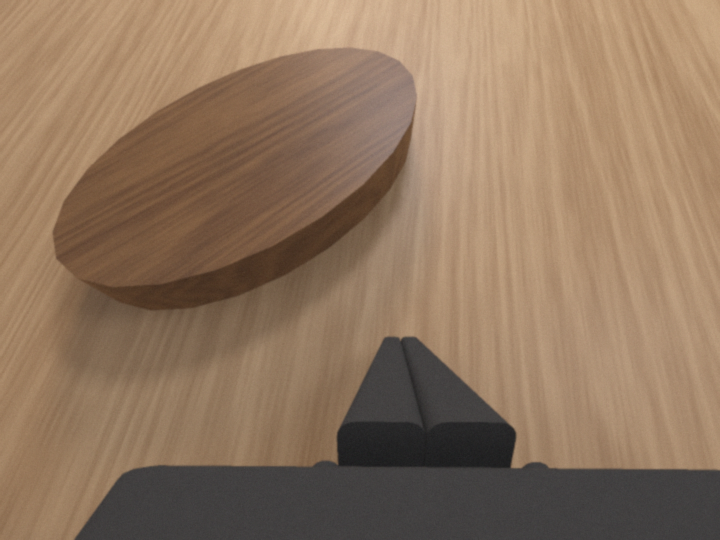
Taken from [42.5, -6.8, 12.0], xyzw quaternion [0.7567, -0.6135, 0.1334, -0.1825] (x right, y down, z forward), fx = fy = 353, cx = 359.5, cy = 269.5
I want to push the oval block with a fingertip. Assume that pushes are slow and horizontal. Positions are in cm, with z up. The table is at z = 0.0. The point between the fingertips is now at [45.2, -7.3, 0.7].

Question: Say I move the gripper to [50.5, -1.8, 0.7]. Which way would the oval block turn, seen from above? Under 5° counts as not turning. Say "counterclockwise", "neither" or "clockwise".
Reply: neither
